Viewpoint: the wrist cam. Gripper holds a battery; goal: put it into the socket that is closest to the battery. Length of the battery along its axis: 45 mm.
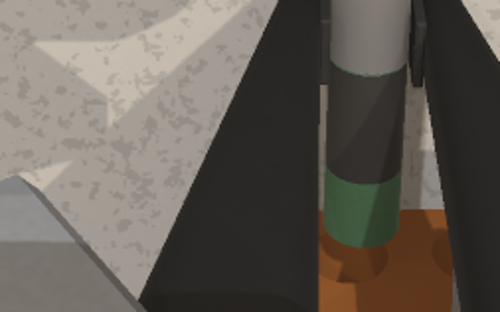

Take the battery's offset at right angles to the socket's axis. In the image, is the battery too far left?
No

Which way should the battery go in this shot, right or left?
It should go left.

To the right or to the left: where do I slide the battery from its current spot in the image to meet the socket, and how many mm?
To the left, 2 mm

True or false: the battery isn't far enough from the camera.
False

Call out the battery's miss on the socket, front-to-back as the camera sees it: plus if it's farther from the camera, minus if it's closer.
+2 mm
